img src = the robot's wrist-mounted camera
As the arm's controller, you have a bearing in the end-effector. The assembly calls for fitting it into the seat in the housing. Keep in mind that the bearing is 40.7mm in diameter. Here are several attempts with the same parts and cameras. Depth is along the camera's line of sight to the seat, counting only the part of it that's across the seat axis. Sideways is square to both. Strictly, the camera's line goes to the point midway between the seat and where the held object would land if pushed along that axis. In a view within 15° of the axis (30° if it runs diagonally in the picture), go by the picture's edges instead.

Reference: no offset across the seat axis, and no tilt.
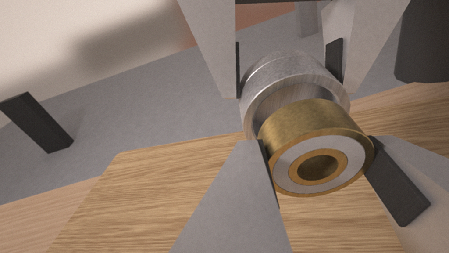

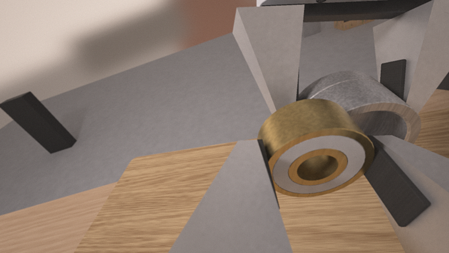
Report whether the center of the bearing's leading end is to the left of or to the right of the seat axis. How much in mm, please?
Left, 19 mm
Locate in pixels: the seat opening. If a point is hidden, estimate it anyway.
(359, 147)
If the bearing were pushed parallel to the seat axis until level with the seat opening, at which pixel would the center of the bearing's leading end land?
(301, 135)

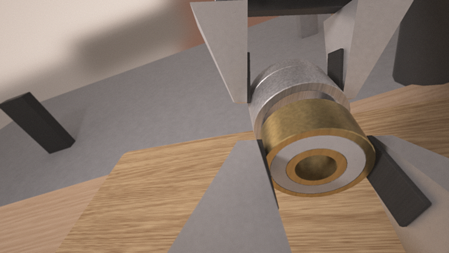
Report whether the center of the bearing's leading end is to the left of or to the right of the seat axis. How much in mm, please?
Left, 1 mm
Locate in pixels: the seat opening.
(300, 124)
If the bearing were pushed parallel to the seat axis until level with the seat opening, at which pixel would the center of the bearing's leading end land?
(292, 112)

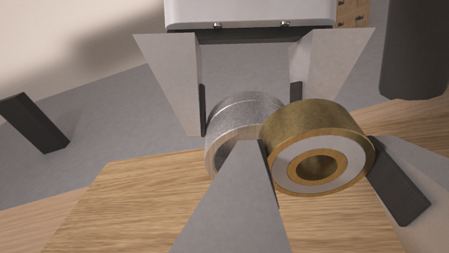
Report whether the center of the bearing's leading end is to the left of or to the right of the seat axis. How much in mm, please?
Right, 26 mm
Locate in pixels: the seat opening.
(254, 163)
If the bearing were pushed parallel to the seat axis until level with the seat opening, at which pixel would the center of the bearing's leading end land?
(302, 134)

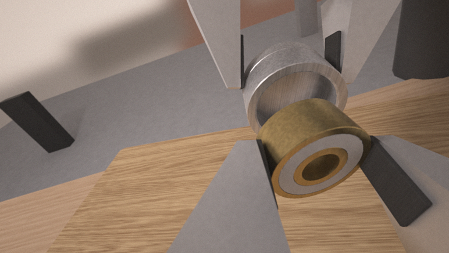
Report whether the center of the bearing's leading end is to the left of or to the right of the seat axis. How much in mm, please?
Left, 5 mm
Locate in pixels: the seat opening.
(296, 109)
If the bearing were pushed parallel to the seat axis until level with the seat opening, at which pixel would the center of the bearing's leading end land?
(285, 111)

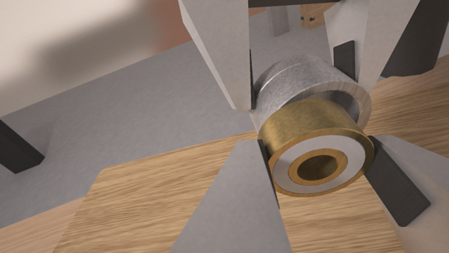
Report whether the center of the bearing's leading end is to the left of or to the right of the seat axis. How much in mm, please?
Left, 7 mm
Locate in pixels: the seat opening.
(316, 130)
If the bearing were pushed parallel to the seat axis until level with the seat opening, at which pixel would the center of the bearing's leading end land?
(299, 132)
